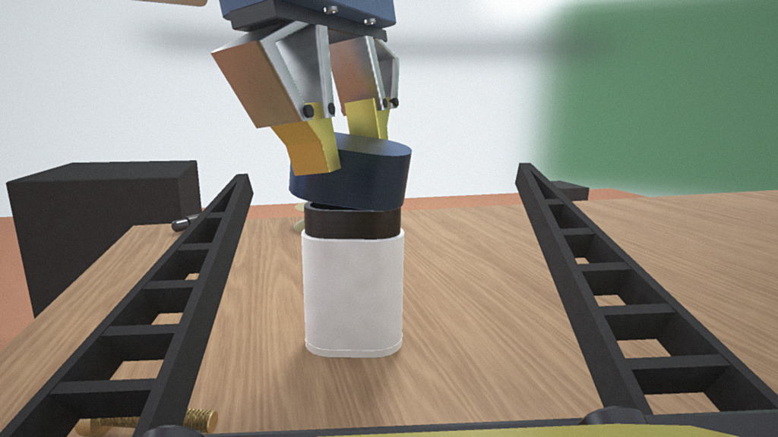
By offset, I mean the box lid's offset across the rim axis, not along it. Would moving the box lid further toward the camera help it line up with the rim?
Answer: No
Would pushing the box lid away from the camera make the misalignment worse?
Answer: No
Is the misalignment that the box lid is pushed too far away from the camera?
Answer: No
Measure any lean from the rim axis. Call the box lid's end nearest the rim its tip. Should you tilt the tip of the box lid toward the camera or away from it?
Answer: toward
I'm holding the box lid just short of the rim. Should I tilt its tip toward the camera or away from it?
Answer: Toward the camera.
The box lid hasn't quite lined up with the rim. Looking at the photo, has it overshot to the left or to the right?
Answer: It has overshot to the left.
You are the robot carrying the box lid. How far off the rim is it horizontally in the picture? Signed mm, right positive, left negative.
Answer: -3 mm
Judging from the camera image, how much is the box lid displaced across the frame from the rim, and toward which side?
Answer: 3 mm toward the left
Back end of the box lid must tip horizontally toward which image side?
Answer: Left
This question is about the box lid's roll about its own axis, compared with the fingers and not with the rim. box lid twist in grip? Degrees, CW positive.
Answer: -21°
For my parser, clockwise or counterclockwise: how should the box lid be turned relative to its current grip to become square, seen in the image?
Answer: clockwise
